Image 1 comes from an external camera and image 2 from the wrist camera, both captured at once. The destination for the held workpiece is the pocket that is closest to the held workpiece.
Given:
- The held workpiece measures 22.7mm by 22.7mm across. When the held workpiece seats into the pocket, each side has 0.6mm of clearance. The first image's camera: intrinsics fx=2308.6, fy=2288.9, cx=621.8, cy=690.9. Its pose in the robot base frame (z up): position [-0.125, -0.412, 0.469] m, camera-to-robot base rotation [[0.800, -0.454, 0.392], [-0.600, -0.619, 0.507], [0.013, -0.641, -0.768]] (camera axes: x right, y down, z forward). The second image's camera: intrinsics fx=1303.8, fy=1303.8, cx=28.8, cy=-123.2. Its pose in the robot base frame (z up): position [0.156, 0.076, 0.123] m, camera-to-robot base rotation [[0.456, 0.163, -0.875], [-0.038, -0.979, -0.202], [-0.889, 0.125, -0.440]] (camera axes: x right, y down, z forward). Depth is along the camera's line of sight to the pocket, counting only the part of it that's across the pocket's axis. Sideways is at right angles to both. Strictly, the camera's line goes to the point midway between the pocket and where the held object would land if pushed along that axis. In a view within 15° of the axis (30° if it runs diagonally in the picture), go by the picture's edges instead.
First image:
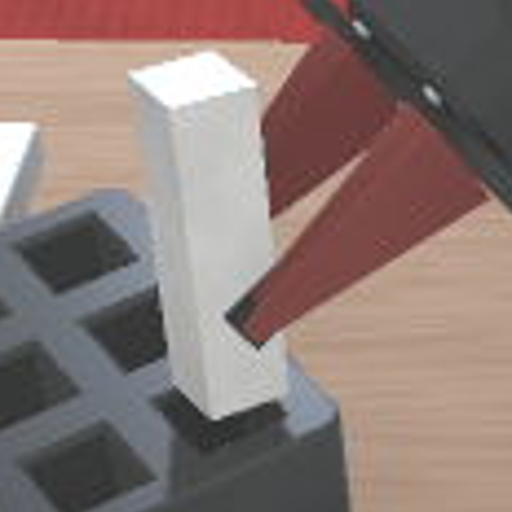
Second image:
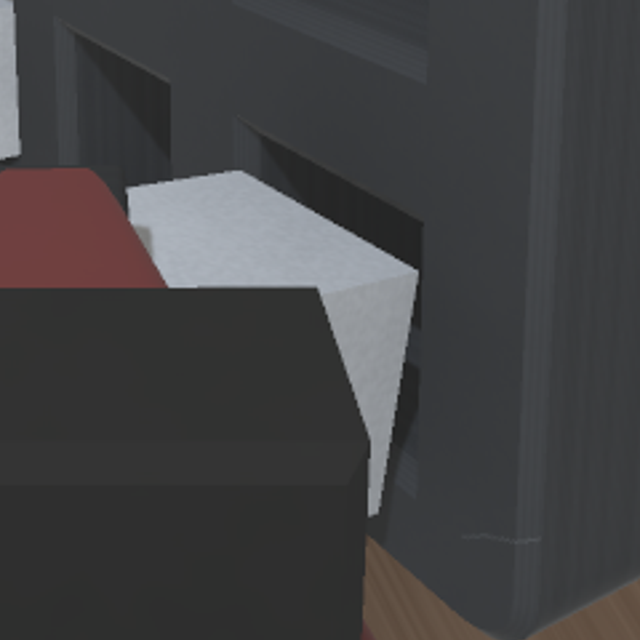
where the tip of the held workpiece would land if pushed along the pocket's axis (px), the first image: (233, 402)
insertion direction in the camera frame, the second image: [0.89, -0.13, 0.44]
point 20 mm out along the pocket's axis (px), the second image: (144, 350)
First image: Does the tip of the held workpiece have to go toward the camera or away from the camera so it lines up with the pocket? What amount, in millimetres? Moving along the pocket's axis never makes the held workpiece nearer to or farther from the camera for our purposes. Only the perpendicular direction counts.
1.5 mm toward
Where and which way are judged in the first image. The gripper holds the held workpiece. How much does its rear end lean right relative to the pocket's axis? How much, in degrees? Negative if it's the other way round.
1
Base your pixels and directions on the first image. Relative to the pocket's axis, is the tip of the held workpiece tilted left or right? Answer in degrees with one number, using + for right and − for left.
-1
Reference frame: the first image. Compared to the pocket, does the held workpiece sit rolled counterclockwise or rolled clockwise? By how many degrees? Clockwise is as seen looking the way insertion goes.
2° clockwise
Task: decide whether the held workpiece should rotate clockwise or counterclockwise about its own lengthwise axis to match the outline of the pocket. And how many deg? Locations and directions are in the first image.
2° counterclockwise
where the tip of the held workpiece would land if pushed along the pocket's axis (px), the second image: (347, 316)
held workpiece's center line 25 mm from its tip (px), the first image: (220, 306)
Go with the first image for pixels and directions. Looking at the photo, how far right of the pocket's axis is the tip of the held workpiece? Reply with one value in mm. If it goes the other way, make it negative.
4.1
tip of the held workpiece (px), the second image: (305, 330)
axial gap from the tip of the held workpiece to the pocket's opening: 5.1 mm
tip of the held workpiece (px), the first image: (231, 388)
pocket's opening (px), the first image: (218, 408)
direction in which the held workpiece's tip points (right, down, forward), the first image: [0.00, 0.76, 0.65]
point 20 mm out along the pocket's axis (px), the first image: (208, 351)
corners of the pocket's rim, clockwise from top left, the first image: (156, 401), (234, 365), (280, 414), (201, 451)
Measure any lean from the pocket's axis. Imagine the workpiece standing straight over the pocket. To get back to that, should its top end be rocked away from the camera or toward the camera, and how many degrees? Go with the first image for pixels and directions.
Toward the camera, 10 degrees.
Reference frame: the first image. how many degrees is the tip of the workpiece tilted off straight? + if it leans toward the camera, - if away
+10°
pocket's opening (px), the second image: (317, 292)
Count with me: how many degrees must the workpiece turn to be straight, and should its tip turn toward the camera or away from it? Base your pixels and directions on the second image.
9 degrees, toward the camera.
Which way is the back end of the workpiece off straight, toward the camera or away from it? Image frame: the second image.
Toward the camera, by 9°.
